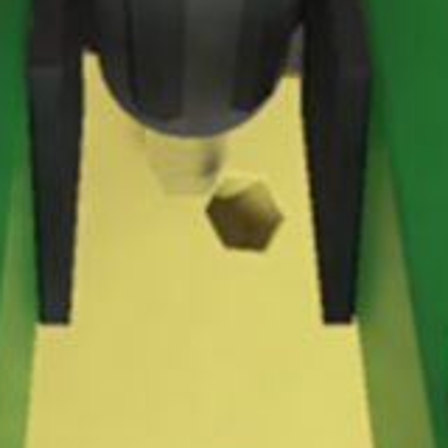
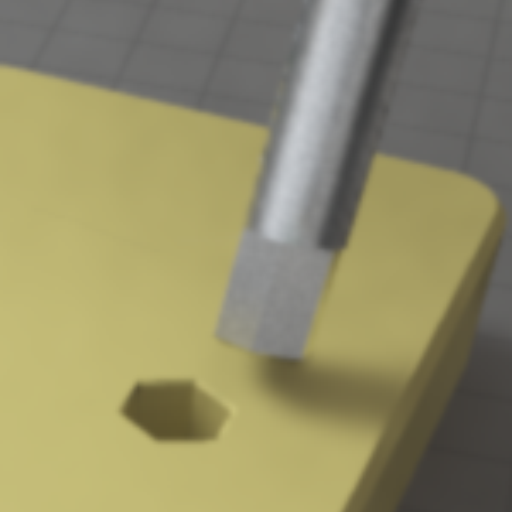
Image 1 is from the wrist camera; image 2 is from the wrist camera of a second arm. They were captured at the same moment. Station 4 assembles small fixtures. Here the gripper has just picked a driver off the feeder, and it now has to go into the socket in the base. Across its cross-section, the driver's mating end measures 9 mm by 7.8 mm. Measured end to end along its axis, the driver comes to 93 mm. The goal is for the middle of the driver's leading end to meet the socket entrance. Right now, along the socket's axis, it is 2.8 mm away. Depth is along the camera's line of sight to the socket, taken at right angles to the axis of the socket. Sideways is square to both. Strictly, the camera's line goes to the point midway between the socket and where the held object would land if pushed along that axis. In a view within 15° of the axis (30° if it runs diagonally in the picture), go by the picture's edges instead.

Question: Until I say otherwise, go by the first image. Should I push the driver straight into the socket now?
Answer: No. Swing the driver's tail end 11° toward the bottom of the picture and 18° away from the viewer, pivoting on its tip. Shift the driver 8.0 mm toward the bottom of the picture and 4.6 mm away from the viewer. Then slide it straight in.
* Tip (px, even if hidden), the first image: [187, 162]
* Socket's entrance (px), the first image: [244, 212]
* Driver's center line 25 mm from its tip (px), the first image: [189, 98]
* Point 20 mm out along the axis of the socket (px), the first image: [320, 173]
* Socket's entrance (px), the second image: [177, 409]
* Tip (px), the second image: [261, 348]
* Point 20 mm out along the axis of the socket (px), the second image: [213, 203]
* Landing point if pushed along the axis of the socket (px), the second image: [255, 375]
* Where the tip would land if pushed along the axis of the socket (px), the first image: [178, 168]
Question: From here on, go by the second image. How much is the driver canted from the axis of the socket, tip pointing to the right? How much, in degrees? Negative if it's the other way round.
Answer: -5
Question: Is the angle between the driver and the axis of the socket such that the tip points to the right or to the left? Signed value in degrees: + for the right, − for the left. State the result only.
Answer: -5
